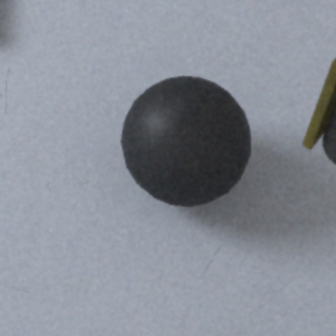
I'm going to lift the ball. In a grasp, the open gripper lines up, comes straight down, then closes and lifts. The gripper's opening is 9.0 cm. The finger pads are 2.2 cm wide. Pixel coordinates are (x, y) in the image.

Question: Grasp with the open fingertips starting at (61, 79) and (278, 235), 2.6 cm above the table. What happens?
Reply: It's held firmly, and lifts cleanly.
